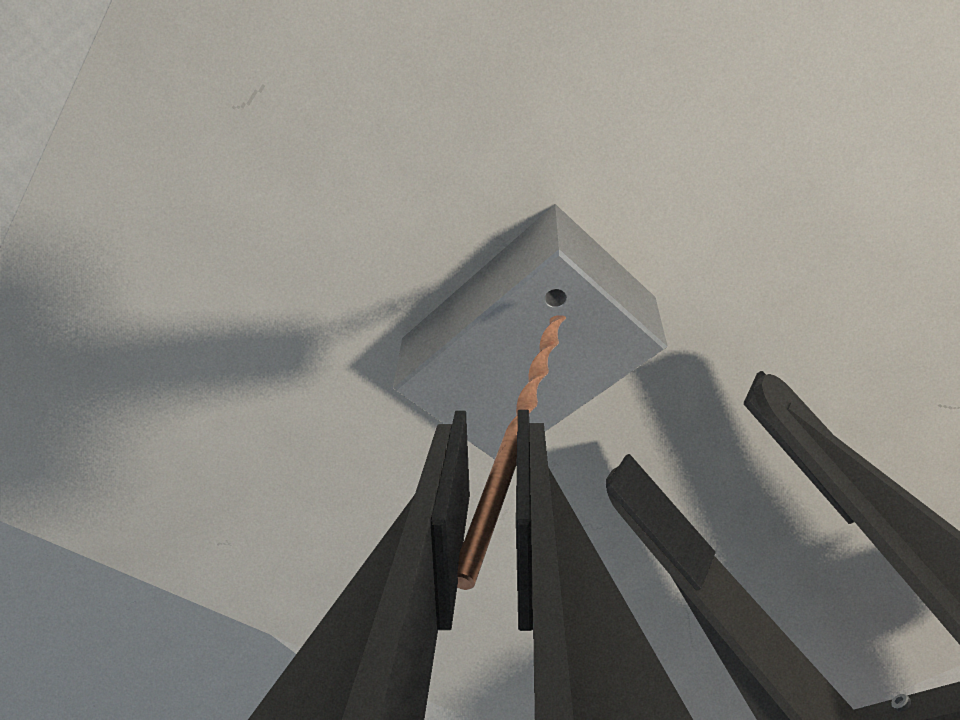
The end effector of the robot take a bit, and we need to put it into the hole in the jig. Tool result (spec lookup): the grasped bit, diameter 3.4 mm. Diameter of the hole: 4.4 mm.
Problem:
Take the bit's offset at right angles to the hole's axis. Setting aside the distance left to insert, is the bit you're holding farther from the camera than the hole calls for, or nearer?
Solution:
Nearer
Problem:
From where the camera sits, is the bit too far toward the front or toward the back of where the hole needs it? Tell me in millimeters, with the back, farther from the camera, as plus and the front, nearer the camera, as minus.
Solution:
-4.0 mm
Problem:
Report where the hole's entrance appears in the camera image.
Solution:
x=555, y=298
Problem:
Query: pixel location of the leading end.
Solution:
x=557, y=318
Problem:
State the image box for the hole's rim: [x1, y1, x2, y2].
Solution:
[545, 289, 566, 307]
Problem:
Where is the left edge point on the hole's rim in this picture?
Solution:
x=545, y=299
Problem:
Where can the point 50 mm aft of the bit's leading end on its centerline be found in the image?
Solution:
x=485, y=517
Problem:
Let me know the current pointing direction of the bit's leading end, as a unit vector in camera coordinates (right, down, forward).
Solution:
[0.28, -0.61, 0.74]
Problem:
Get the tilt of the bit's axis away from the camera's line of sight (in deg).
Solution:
37.4°
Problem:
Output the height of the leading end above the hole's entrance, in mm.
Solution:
12.8 mm
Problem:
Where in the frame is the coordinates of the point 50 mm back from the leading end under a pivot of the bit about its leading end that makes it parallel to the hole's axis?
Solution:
x=572, y=525
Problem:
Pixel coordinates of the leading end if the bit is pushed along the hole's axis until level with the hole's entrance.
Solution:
x=555, y=282
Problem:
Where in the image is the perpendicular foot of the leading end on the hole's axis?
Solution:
x=558, y=335
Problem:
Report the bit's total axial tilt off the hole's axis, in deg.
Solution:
14.3°
